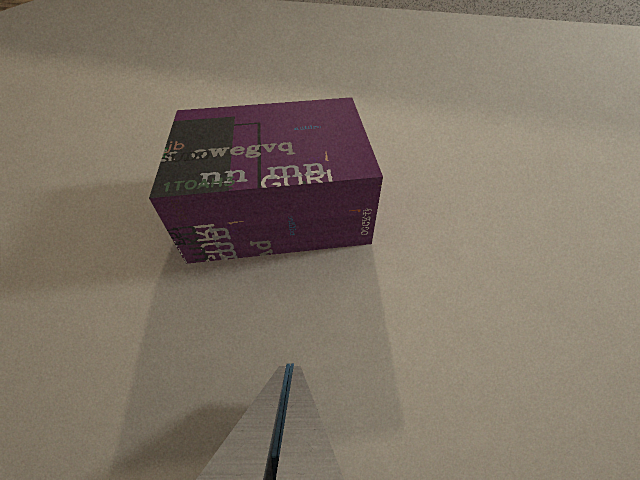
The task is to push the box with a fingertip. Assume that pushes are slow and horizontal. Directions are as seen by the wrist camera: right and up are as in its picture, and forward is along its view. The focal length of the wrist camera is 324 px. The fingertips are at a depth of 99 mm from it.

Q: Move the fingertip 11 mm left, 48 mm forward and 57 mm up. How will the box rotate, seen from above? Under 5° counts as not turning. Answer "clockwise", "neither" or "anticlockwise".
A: neither
